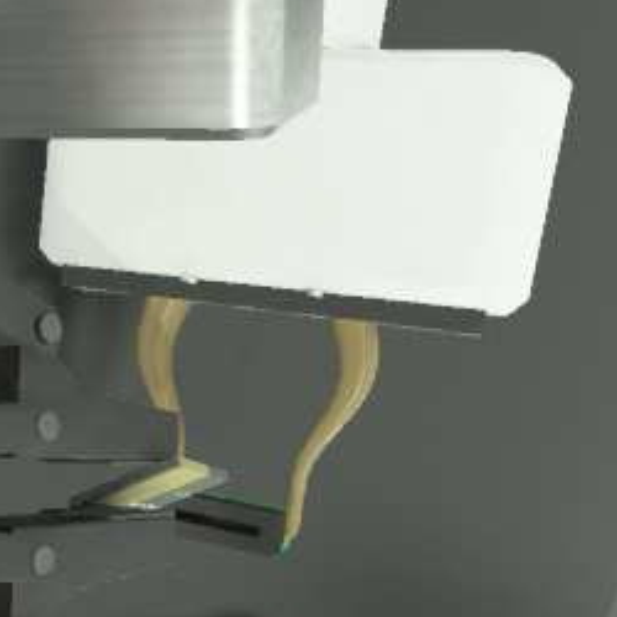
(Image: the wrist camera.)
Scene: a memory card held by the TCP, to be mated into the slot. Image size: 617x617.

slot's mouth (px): [215, 522]
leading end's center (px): [181, 494]
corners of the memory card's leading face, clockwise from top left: [135, 507], [226, 471], [229, 480], [137, 515]
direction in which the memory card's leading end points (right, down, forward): [0.36, 0.11, 0.93]
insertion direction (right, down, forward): [0.32, 0.01, 0.95]
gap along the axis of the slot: 33.7 mm
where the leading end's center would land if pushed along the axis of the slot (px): [221, 490]
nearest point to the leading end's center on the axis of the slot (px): [174, 532]
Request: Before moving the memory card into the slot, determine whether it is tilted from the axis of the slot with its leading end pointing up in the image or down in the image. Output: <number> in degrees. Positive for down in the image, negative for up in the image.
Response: 6
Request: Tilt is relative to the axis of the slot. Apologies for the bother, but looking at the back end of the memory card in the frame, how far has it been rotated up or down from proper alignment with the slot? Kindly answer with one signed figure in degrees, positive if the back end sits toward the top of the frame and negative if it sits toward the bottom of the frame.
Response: +6°
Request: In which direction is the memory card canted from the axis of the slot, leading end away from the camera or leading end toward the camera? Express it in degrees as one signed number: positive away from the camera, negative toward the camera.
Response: -2
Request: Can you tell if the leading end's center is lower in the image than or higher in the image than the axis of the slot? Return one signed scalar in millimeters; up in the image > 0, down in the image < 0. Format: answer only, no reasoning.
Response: 8.5
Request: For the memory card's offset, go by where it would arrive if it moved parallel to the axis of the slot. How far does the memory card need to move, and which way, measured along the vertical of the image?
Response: 8.5 mm toward the bottom
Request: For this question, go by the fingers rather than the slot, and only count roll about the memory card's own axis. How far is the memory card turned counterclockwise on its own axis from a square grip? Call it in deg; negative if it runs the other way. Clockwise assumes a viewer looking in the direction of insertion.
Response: 23
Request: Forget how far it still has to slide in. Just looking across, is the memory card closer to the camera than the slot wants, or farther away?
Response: closer
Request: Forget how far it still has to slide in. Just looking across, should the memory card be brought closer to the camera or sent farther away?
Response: farther away
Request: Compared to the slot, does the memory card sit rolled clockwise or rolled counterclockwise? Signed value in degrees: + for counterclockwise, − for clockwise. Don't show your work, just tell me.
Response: 31
